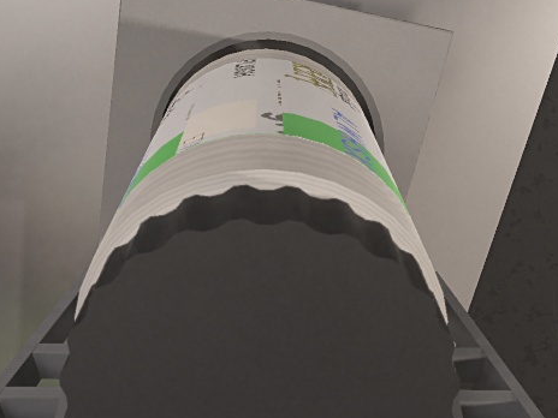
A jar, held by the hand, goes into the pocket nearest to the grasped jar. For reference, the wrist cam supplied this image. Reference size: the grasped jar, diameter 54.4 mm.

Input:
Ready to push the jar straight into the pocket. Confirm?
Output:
Yes. It's lined up and straight, so push it straight in.

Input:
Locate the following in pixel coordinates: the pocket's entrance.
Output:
[267, 153]

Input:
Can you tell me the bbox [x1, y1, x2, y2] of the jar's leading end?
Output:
[167, 56, 362, 245]

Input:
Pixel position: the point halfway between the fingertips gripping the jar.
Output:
[264, 276]

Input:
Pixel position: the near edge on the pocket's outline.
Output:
[269, 40]

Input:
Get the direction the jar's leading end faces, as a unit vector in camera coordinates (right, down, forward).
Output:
[-0.04, -0.45, 0.89]

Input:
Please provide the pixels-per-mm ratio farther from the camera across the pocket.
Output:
3.7

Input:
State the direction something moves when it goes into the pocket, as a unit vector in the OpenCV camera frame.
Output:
[-0.04, -0.45, 0.89]

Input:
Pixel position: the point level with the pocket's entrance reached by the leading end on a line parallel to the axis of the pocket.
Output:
[265, 154]

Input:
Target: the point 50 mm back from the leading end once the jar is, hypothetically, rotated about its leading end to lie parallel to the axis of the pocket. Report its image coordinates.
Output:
[264, 230]
